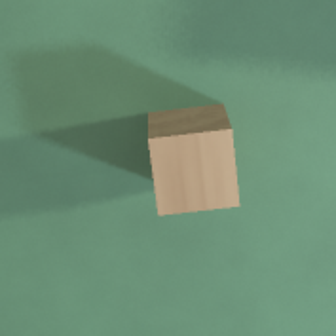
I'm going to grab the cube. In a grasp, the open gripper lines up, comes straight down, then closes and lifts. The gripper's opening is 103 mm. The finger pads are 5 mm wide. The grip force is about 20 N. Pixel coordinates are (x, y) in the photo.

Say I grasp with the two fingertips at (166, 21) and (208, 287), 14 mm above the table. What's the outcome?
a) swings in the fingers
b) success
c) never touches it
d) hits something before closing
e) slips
b
